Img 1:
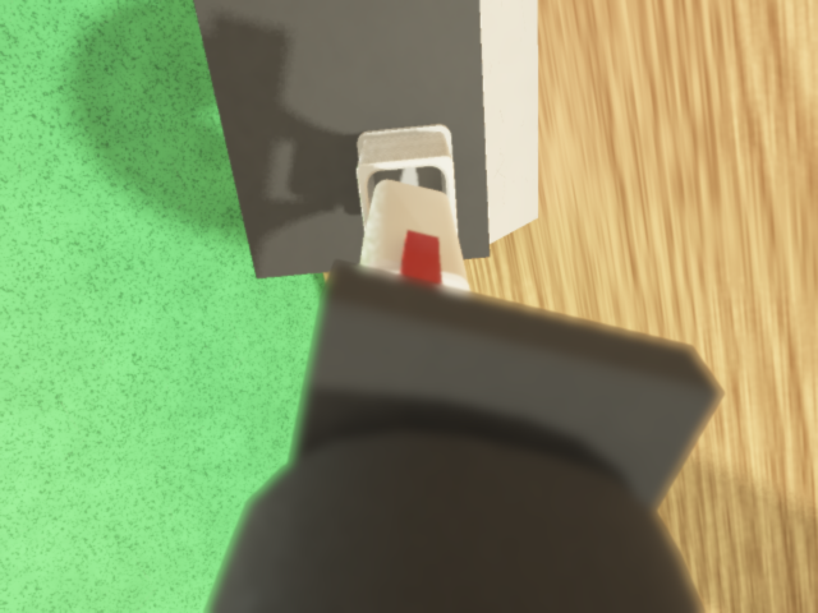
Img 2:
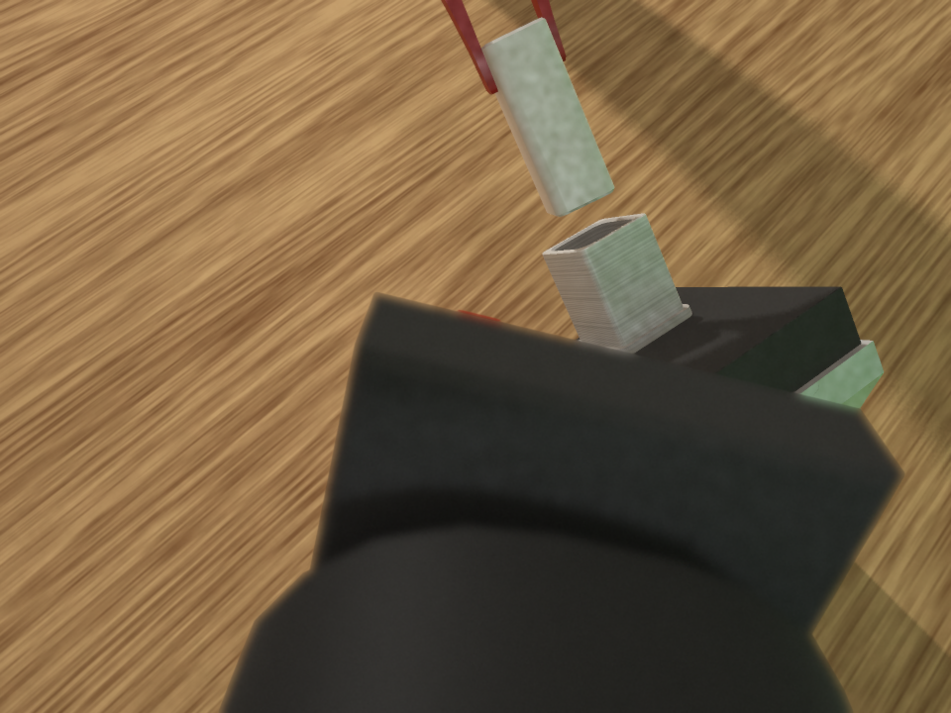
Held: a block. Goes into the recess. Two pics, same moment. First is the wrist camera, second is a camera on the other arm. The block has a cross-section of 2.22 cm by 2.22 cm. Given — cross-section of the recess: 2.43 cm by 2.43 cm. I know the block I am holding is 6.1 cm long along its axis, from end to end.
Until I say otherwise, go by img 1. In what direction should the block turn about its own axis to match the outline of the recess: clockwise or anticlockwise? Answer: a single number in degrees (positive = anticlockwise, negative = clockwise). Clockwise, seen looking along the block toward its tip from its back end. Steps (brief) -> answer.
Across its tip, its midline runs from [372, 212] to [439, 228]
Matched to the recess, that would run from [372, 223] to [440, 217]
So it's rolled about 19° clockwise
So: +19
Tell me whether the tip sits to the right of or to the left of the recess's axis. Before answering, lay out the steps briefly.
Tip at [406, 220], recess at [408, 207]
Gap along the axis ≈ 11.7 mm
Pushed straight in, it lands at [405, 208]
Its miss has a component of 2.7 px to the left
Scale that way ≈ 3.21 px/mm
Offset = 2.7 / 3.21 = 0.8 mm
So: left
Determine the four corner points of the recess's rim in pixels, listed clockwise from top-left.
[364, 172], [444, 164], [450, 240], [374, 247]
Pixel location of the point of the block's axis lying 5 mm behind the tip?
[406, 226]
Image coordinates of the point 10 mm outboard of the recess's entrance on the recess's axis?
[409, 217]
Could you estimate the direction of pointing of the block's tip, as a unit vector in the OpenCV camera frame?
[-0.01, -0.45, 0.89]
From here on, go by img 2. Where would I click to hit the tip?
[580, 202]
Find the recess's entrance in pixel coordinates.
[592, 233]
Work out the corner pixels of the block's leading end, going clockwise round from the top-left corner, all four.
[548, 213], [599, 188], [615, 191], [560, 217]
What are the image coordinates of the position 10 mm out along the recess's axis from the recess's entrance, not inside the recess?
[581, 207]
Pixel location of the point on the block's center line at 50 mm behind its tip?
[522, 64]
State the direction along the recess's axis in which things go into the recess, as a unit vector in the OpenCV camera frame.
[0.42, 0.87, 0.26]
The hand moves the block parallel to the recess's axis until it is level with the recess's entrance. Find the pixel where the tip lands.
[593, 233]
